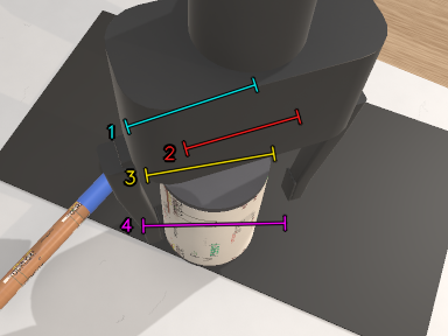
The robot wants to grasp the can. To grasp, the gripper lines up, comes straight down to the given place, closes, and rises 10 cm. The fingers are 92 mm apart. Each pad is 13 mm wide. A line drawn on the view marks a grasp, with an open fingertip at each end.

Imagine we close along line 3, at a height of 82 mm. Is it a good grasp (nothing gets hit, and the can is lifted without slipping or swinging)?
Yes.
